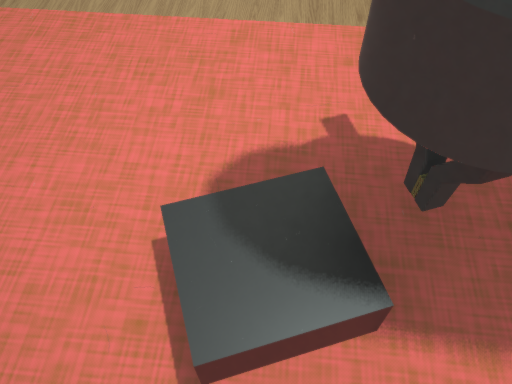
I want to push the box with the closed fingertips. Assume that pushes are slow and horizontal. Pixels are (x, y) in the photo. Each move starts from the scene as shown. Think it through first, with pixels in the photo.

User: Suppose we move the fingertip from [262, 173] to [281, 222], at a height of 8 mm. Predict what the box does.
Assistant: Center of mass: [267, 267]
Looking along the push, its line passes 13 mm left of the center of mass.
Pushing on the left turns it clockwise.
Answer: It slides, and turns clockwise by about 10° (seen from above).

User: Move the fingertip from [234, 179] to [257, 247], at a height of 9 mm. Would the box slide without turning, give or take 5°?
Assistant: Center of mass: [267, 267]
The line of the push goes through the center of mass.
That leaves almost no lever to turn it.
Answer: Yes

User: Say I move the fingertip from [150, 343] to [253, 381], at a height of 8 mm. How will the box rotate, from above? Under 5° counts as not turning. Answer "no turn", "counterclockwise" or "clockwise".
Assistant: Center of mass: [267, 267]
Looking along the push, its line passes 41 mm right of the center of mass.
Pushing on the right turns it counterclockwise.
Answer: counterclockwise
